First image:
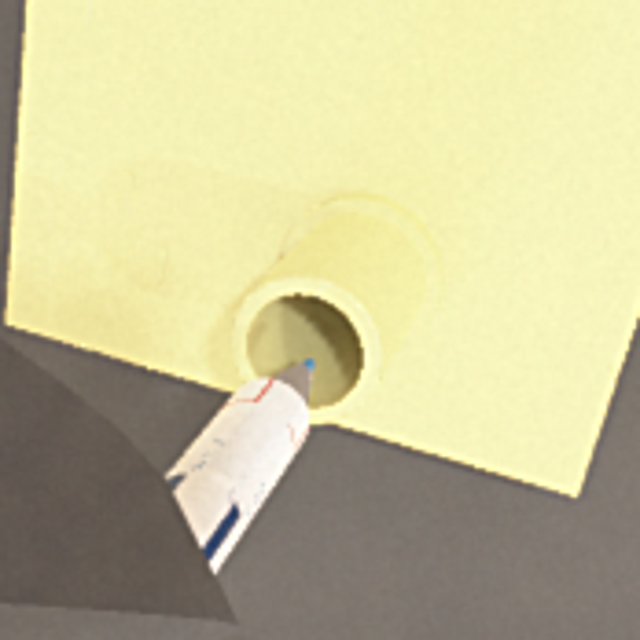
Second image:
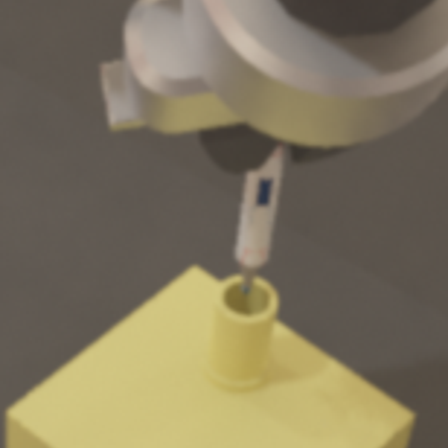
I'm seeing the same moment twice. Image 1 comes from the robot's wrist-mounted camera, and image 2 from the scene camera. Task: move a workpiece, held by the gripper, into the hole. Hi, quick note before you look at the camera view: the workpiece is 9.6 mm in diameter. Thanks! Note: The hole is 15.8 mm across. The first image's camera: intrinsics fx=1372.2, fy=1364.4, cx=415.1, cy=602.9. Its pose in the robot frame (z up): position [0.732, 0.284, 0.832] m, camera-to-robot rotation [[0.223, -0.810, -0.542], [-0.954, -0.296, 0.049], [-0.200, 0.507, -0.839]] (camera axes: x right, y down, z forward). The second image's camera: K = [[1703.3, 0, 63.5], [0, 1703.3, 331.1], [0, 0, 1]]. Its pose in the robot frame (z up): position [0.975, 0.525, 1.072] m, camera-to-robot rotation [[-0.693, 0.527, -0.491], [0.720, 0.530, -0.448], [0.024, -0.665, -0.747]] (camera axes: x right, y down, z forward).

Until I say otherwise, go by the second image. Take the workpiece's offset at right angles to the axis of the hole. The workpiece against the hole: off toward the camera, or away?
away

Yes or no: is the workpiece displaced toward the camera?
No

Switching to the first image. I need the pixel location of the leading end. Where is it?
(310, 361)

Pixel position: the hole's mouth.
(304, 352)

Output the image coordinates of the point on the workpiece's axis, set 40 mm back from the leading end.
(209, 497)

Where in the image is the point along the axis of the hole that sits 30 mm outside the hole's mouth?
(231, 448)

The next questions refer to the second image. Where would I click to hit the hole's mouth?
(246, 298)

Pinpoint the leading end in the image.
(245, 294)

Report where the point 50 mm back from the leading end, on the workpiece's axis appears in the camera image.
(262, 181)

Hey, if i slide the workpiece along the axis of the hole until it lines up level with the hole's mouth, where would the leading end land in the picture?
(245, 295)

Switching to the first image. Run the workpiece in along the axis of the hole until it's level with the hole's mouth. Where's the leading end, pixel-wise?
(311, 361)

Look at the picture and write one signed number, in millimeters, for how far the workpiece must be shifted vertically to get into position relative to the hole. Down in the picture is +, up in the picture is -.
-1.1 mm

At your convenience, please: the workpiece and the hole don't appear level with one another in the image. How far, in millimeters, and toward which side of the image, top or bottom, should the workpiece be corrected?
Toward the top, 1.1 mm
